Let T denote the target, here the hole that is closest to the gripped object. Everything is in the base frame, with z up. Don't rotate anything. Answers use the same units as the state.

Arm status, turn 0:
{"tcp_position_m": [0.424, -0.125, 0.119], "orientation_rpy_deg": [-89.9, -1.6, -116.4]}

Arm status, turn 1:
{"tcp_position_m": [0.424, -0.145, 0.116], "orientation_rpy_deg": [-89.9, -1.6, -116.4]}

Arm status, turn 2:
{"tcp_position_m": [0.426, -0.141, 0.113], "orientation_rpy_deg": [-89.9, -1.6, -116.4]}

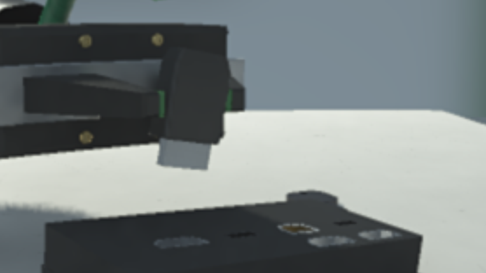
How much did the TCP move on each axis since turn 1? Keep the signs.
[0.002, 0.004, -0.003]

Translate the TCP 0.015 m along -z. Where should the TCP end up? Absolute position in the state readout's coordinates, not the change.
[0.426, -0.141, 0.098]
